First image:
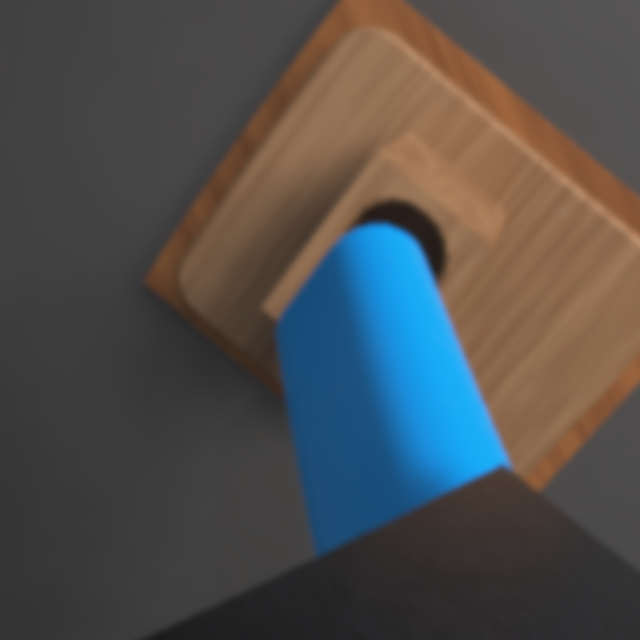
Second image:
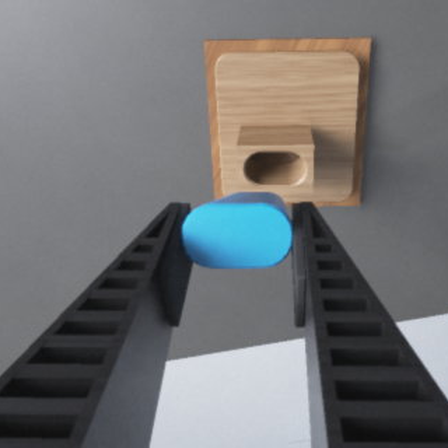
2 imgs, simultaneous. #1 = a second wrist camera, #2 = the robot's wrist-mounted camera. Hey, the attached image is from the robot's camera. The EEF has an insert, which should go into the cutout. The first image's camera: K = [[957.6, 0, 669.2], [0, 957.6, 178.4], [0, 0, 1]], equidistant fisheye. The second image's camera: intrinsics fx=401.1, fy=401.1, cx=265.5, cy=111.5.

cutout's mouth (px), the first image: (372, 278)
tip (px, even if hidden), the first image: (348, 298)
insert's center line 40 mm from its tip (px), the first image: (406, 501)
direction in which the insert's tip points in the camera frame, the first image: [-0.41, -0.46, 0.78]
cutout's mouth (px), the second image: (275, 169)
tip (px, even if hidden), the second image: (253, 210)
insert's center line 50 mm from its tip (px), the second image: (245, 223)
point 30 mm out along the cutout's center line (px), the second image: (275, 201)
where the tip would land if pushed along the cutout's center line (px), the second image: (257, 170)
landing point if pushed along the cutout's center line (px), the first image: (399, 239)
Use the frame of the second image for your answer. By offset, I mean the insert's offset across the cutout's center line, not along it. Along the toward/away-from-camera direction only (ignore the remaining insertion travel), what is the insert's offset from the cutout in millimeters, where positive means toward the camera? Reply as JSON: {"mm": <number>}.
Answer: {"mm": -1.0}
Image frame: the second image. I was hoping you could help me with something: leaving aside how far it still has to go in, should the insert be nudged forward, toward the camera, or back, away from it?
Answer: forward
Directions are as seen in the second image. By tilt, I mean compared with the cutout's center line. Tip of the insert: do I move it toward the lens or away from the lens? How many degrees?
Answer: Toward the lens, 28.3°
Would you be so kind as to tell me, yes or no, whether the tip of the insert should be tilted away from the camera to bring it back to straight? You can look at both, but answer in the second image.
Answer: No
